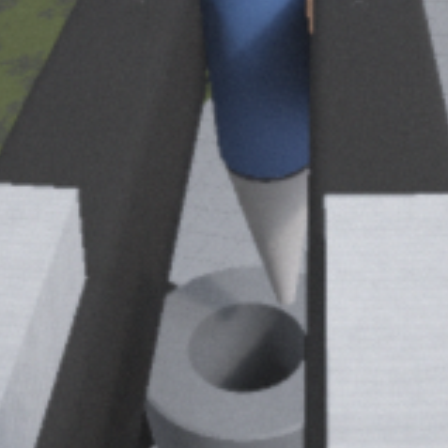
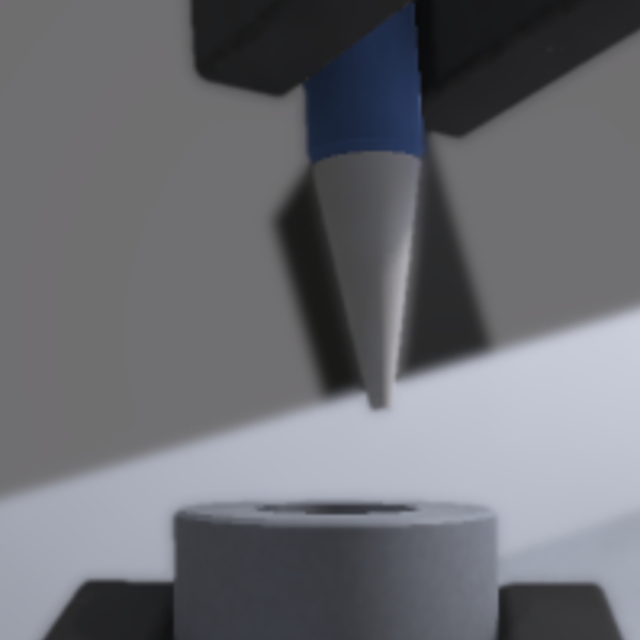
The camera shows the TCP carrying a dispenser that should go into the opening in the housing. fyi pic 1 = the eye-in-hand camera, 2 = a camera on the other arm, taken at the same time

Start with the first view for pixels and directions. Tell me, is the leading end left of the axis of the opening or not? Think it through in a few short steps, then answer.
Leading end at [285, 299], opening at [247, 346]
Gap along the axis ≈ 7.3 mm
Pushed straight in, it lands at [291, 342]
Its miss has a component of 44.4 px right
Scale that way ≈ 9.67 px/mm
Offset = 44.4 / 9.67 = 4.6 mm
Answer: No

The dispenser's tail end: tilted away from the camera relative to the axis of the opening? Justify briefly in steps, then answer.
If it were straight, the dispenser would be seen about 40° from end-on
It's seen about 46° from end-on
Its tail end leans 46 - 40 = 6° away from the camera, so its leading end points towards the camera
Answer: Yes

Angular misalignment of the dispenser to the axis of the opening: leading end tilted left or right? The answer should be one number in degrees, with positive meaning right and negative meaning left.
-1
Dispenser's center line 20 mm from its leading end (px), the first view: [268, 146]
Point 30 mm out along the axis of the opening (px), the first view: [214, 143]
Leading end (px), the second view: [380, 409]
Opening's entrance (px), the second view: [335, 508]
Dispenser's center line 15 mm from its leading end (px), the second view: [369, 216]
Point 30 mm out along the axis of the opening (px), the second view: [337, 106]
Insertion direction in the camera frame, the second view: [0.00, 1.00, -0.06]
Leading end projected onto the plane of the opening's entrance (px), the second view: [380, 505]

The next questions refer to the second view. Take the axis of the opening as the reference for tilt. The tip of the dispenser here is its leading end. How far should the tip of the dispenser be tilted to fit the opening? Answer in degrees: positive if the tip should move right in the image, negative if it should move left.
-4°

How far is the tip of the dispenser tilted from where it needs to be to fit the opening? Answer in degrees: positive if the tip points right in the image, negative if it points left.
+4°
